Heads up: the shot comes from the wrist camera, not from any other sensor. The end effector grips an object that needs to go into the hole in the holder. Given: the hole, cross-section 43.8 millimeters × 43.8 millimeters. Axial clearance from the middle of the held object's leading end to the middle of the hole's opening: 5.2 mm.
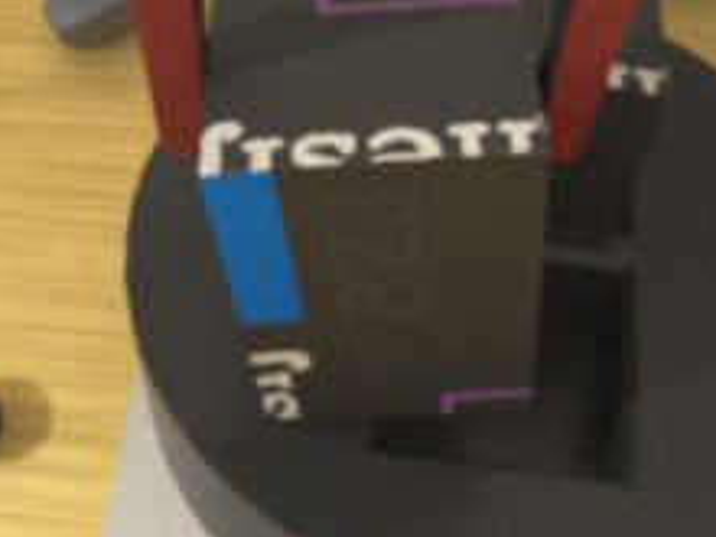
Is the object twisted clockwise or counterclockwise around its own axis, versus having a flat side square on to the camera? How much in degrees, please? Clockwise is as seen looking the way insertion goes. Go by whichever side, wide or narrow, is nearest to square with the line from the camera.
2.1 degrees clockwise
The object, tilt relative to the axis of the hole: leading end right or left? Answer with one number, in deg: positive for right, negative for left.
8.2
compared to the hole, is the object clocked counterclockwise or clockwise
counterclockwise
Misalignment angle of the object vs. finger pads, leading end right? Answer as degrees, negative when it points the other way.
7.7
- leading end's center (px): (395, 310)
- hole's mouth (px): (506, 348)
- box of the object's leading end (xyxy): [271, 209, 530, 424]
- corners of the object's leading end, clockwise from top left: (273, 225), (506, 209), (530, 409), (271, 424)
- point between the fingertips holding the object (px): (371, 142)
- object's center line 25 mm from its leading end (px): (385, 217)
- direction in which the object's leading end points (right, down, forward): [0.14, 0.43, 0.89]
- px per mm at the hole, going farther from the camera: 4.8
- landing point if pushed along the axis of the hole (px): (392, 326)
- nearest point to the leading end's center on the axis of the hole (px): (510, 332)
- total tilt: 8.2 degrees
